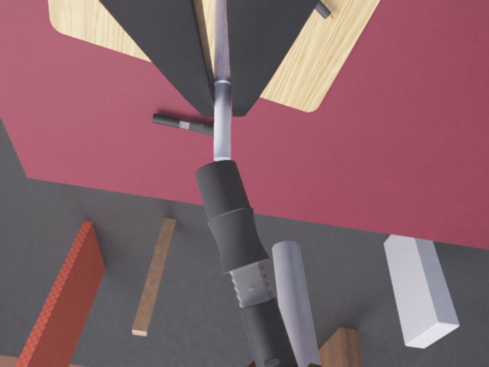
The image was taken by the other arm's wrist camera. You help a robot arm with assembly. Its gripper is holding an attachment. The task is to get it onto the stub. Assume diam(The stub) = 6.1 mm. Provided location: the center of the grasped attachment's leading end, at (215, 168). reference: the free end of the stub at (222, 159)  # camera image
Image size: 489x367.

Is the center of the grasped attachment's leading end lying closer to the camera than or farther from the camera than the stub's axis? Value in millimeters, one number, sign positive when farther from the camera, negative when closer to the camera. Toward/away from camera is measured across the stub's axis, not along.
0
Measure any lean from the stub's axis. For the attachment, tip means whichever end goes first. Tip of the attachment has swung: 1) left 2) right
1
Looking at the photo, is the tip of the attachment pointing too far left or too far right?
It's pointing too far left.
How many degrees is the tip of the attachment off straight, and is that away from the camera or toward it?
5°, away from the camera
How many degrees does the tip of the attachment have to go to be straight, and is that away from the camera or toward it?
5°, toward the camera
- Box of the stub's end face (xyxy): [213, 157, 230, 161]
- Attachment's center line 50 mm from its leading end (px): (259, 309)
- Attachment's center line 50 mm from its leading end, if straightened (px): (213, 315)
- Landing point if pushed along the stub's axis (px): (215, 159)
